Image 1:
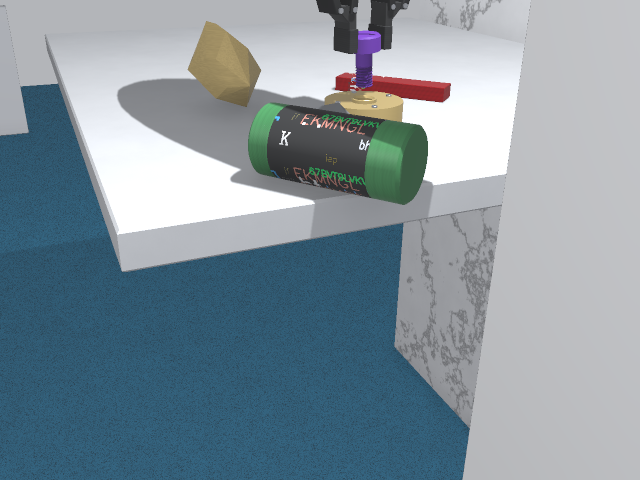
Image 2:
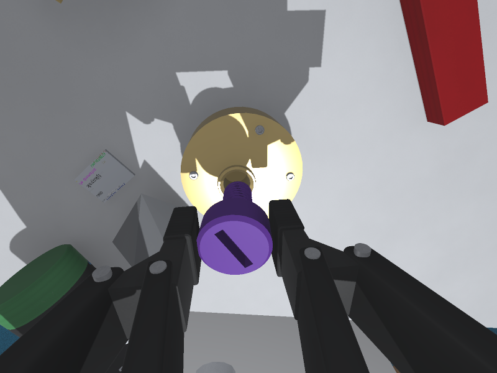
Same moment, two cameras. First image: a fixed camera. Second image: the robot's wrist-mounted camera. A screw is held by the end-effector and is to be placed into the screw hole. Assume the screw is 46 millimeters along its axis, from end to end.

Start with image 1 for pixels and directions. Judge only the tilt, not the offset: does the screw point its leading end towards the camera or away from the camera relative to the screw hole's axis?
Away
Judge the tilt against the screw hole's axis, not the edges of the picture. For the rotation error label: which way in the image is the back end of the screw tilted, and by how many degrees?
Left, 3°
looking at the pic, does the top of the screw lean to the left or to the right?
left
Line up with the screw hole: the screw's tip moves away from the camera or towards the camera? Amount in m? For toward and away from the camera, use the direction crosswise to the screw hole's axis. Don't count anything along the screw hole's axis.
0.0002 m towards
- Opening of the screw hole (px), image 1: [363, 97]
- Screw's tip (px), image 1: [364, 85]
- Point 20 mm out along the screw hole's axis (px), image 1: [364, 76]
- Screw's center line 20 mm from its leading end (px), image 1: [363, 63]
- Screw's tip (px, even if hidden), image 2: [238, 193]
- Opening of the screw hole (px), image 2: [237, 185]
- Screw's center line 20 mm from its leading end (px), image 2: [236, 212]
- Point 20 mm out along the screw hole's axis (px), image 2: [238, 201]
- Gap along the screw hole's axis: 0.0114 m
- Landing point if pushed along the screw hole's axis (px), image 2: [237, 184]
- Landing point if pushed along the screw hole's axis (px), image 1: [363, 97]
